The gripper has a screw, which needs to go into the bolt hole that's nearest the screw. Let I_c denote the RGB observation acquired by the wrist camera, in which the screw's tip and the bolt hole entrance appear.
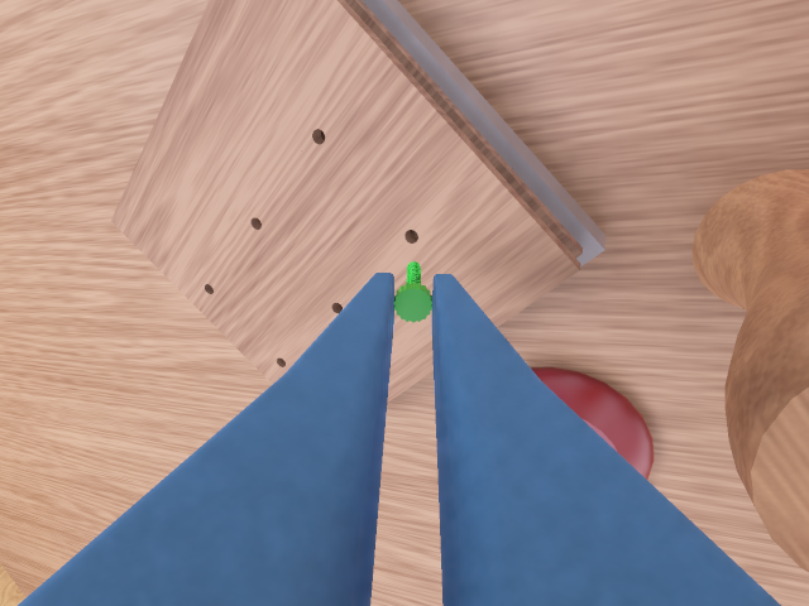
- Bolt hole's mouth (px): (411, 236)
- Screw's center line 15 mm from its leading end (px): (413, 289)
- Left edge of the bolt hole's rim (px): (404, 235)
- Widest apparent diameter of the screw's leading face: 14 px
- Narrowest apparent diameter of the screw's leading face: 13 px
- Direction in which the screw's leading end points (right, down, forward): [0.04, -0.47, 0.88]
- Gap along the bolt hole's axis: 18.6 mm
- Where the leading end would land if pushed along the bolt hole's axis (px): (433, 246)
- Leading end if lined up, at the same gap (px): (389, 256)

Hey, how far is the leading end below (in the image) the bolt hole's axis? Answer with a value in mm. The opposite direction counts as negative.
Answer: 2.4

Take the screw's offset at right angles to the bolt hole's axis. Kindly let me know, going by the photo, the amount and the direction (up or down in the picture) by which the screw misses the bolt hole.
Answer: Down, 2.4 mm

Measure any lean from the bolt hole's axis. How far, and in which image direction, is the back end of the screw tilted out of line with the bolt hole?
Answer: 19° to the right

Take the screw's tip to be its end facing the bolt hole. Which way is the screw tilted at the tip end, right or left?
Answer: Left

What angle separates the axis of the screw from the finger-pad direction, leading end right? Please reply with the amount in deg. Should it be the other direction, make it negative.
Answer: 0
